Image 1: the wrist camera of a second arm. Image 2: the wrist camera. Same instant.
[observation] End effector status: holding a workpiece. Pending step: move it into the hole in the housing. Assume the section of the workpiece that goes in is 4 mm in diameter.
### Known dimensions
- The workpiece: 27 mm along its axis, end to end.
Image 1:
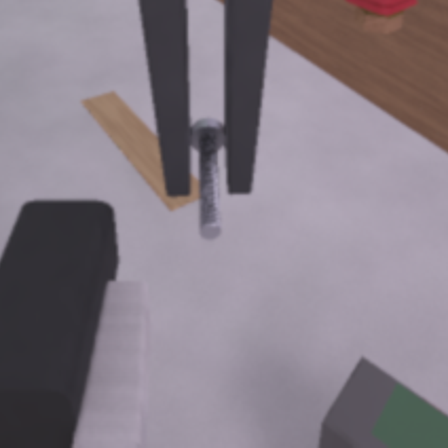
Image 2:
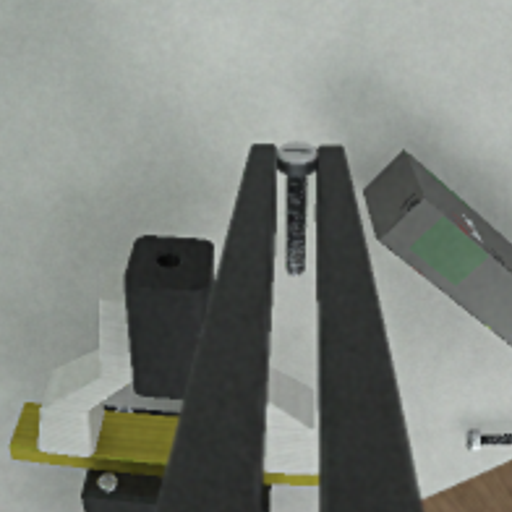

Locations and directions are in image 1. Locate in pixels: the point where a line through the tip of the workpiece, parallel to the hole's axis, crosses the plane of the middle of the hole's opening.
(210, 233)

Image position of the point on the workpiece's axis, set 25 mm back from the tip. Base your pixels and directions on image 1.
(207, 137)

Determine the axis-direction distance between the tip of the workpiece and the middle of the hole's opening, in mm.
0.2 mm

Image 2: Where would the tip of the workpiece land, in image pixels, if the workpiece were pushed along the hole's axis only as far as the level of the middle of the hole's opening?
(295, 271)

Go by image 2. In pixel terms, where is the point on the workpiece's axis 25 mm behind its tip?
(297, 161)

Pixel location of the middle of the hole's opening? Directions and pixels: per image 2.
(168, 258)

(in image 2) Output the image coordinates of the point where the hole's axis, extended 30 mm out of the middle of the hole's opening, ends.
(164, 124)

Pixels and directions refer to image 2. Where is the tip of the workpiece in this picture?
(295, 270)

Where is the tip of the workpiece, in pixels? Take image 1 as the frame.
(210, 232)

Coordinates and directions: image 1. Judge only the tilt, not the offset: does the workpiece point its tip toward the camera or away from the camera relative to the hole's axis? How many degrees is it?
0°

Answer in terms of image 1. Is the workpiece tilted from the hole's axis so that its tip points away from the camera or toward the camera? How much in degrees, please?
0°

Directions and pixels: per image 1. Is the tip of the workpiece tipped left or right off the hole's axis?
right

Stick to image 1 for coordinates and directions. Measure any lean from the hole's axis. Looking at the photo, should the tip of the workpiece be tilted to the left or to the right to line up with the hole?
To the left.

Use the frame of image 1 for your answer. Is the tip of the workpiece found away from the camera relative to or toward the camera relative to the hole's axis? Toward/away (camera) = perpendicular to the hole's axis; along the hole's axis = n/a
toward

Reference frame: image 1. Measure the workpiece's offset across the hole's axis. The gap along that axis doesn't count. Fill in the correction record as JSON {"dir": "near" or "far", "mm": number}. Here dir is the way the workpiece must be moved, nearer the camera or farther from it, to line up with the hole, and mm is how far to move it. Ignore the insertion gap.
{"dir": "far", "mm": 6.4}

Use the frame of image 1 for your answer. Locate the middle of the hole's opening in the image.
(68, 241)
